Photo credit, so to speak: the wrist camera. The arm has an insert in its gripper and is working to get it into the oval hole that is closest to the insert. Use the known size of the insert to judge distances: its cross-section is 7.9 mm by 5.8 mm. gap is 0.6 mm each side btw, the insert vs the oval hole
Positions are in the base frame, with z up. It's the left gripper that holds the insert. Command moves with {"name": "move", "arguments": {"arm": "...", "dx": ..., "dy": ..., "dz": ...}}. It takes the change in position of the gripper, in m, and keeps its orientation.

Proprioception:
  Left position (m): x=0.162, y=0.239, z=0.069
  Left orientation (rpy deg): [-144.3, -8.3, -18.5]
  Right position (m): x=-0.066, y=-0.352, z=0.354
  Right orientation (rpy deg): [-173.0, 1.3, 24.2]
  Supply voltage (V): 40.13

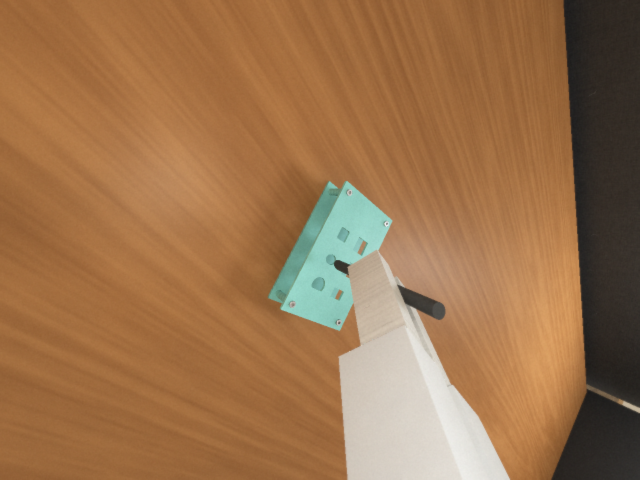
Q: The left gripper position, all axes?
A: x=0.162, y=0.239, z=0.069

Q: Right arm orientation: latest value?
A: [-173.0, 1.3, 24.2]

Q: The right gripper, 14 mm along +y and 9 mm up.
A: {"name": "move", "arguments": {"arm": "right", "dx": 0.000, "dy": 0.014, "dz": 0.009}}

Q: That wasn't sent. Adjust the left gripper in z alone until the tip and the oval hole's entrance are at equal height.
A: {"name": "move", "arguments": {"arm": "left", "dx": 0.000, "dy": 0.000, "dz": -0.010}}
